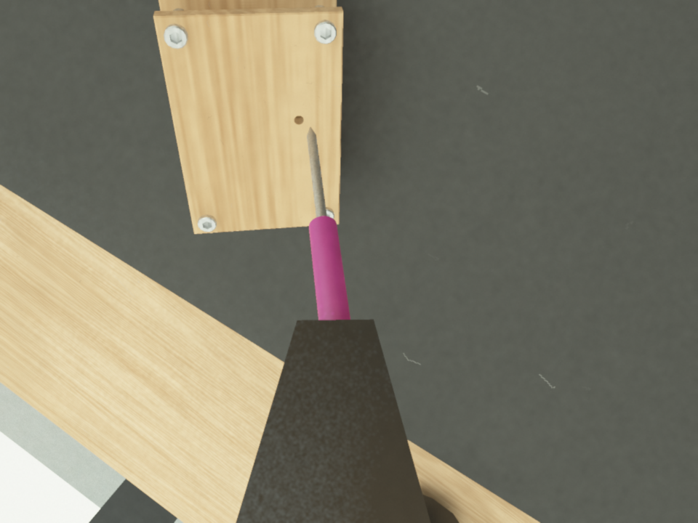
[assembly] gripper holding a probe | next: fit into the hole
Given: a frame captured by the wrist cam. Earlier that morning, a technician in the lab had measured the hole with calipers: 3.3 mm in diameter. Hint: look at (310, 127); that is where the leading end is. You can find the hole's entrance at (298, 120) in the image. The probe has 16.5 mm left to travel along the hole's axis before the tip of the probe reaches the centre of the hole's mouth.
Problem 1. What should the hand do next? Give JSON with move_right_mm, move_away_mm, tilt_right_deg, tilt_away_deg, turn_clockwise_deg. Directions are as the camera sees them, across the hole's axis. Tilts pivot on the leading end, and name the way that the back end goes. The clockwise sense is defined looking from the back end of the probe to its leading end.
{"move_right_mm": -3.2, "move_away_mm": 6.0, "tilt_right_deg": 2, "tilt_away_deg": -8, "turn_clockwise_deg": 0}
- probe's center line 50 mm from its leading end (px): (325, 250)
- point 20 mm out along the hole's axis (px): (304, 152)
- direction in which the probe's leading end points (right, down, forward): [-0.12, -0.76, 0.64]
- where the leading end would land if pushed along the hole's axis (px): (305, 102)
